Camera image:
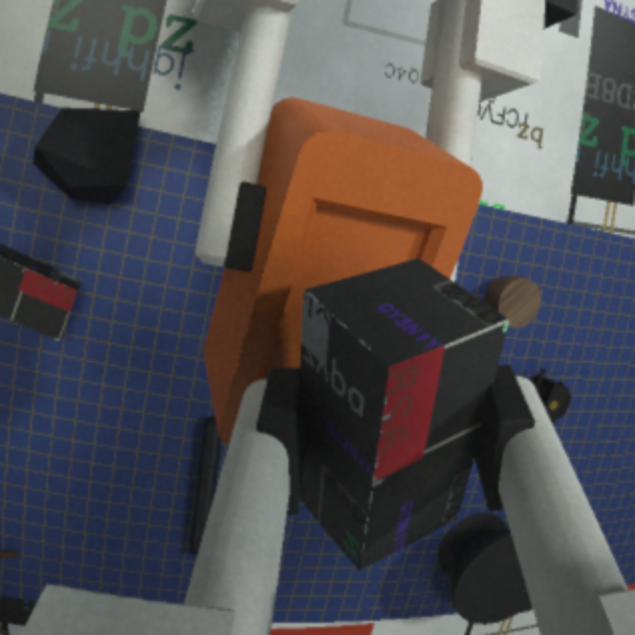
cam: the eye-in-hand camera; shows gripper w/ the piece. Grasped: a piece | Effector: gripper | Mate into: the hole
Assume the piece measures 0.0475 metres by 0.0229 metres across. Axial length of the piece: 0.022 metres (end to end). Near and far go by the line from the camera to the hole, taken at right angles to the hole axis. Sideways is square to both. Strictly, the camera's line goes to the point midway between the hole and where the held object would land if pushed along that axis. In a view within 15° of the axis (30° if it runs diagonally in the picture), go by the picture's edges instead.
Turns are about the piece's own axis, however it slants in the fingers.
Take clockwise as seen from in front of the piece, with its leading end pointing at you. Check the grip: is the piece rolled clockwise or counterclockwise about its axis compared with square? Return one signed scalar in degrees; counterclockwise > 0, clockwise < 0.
5.3
